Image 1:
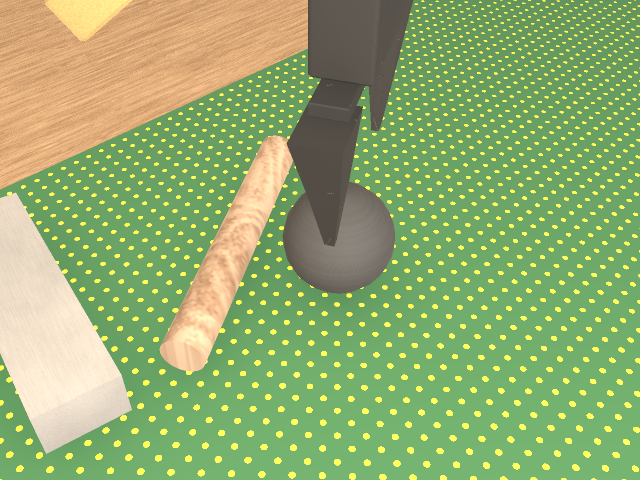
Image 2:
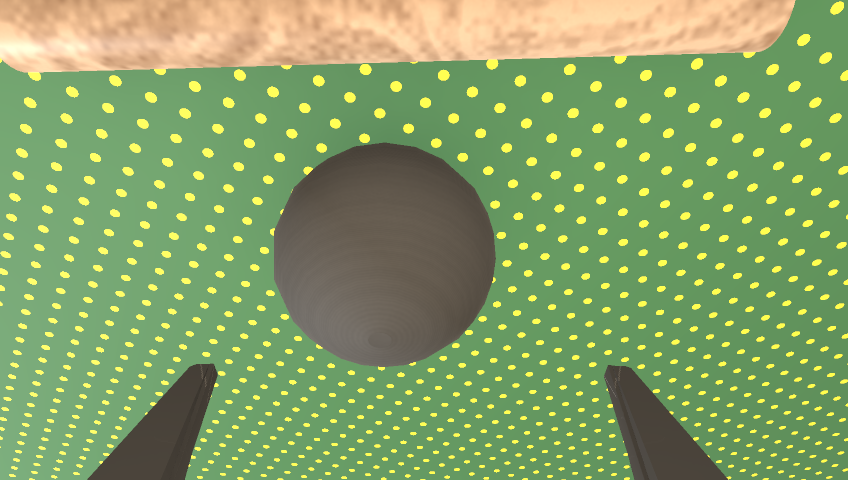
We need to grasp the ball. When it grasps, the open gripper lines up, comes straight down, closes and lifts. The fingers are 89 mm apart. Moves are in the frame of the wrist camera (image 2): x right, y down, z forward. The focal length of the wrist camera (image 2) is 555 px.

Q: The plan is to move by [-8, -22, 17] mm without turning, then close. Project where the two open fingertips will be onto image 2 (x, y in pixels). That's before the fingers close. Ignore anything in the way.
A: [210, 268] and [553, 270]

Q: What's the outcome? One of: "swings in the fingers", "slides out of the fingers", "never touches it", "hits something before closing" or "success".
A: success
